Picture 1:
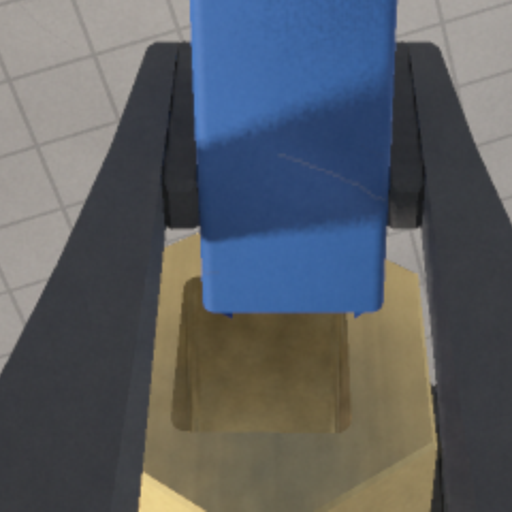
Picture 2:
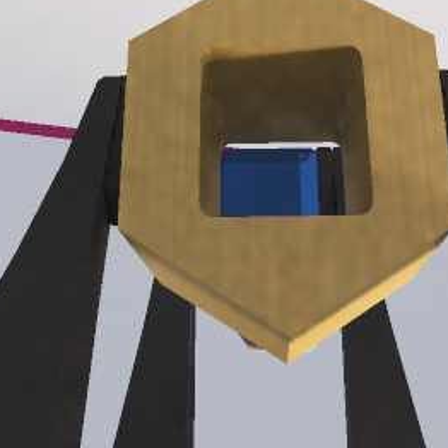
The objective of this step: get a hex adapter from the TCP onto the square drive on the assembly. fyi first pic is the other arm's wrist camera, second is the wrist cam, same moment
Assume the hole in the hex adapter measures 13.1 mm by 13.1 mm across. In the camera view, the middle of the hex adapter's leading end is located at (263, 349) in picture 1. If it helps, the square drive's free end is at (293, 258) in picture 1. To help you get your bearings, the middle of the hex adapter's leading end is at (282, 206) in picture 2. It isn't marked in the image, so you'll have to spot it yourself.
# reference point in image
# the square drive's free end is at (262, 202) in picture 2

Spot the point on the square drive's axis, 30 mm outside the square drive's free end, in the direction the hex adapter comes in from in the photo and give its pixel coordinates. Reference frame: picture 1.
(293, 510)

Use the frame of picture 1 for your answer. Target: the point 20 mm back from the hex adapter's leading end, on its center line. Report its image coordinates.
(261, 509)

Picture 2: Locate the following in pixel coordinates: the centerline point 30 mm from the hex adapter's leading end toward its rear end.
(283, 128)

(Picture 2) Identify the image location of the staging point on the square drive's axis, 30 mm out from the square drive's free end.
(252, 138)

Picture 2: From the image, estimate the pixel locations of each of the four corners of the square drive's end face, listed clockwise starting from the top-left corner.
(216, 155), (307, 153), (311, 251), (216, 253)

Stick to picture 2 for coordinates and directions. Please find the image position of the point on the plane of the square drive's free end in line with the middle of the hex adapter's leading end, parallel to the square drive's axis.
(283, 218)

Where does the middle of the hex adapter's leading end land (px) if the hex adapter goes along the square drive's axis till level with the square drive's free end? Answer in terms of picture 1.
(261, 278)

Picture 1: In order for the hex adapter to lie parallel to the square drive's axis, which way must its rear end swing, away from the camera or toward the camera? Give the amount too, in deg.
toward, 1 deg

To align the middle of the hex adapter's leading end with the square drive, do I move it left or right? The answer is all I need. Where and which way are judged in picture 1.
right

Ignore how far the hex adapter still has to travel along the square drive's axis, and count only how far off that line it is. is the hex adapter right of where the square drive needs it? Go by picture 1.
no

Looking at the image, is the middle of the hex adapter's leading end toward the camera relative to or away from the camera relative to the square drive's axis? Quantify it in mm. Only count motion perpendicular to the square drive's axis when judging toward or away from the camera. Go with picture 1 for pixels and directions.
toward, 1.8 mm

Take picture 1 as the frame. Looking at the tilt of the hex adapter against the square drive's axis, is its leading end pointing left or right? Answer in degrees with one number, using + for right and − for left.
1
